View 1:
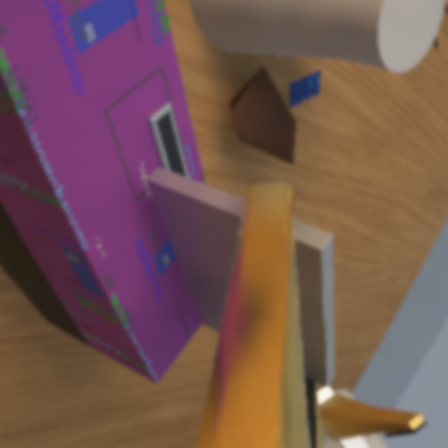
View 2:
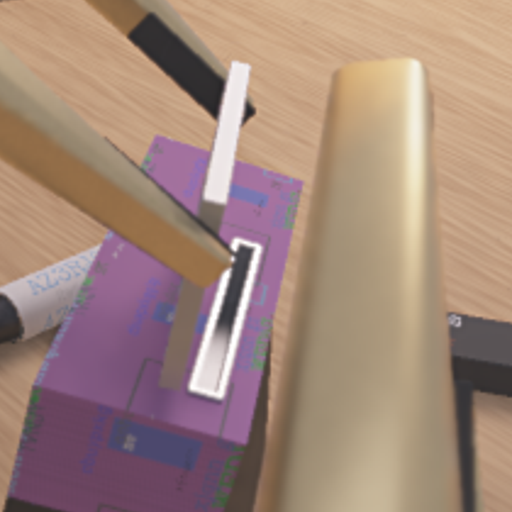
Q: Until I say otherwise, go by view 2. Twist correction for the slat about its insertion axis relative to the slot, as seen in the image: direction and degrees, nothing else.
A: clockwise 4°

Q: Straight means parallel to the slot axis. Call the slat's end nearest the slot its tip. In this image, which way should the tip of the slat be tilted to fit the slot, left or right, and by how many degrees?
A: Left, 2 degrees

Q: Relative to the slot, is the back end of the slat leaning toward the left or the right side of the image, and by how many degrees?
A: Toward the left side, 2 degrees

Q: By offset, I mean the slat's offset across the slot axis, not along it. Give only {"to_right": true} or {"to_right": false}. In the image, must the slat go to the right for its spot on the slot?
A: {"to_right": true}

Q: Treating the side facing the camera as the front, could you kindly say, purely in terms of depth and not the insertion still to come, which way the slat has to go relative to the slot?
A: Toward the back

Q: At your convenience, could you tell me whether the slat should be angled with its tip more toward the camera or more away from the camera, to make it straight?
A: Toward
